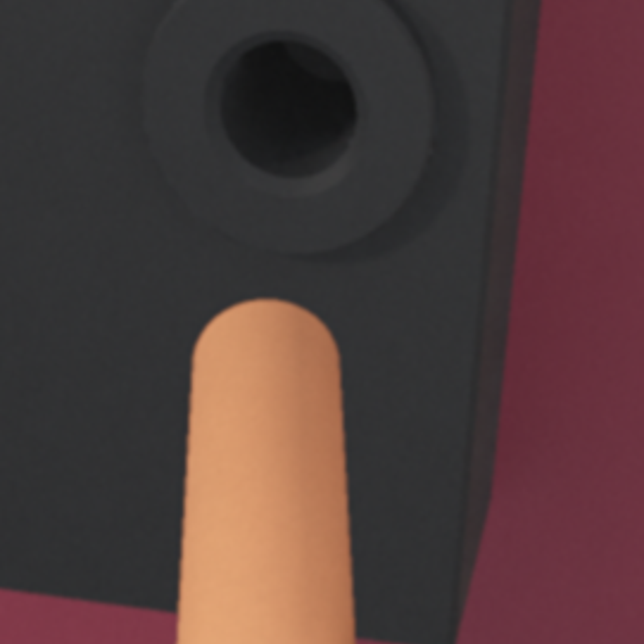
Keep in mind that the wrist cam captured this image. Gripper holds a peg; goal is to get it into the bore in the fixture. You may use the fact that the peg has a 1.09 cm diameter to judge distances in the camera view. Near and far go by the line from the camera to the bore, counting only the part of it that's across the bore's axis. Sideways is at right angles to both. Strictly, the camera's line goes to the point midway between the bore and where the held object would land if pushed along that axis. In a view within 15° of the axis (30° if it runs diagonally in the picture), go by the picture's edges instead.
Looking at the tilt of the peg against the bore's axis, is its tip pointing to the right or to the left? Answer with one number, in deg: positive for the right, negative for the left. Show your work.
Tip at (266,366)
30 mm back along its center line: (266,601)
If it were straight, that would be at (165,589)
The difference has a component of 94.7 px to the right
At about 15.77 px/mm, that's 94.7 / 15.77 = 6.0 mm
Its rear end leans asin(6.0 / 30) = 12° that way, so its tip points to the left
Final answer: -12
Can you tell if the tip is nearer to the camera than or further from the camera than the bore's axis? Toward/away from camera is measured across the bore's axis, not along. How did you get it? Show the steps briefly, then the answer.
Tip at (266,366), bore at (285,115)
Gap along the axis ≈ 36.4 mm
Pushed straight in, it lands at (353,174)
Its miss has a component of 19.1 px further from the camera
Scale that way ≈ 10.73 px/mm
Offset = 19.1 / 10.73 = 1.8 mm
Final answer: further
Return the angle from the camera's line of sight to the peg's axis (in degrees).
29°
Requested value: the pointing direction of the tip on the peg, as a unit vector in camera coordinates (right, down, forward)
[0.00, -0.65, 0.76]
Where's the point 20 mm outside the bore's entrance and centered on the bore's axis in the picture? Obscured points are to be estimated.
(233,209)
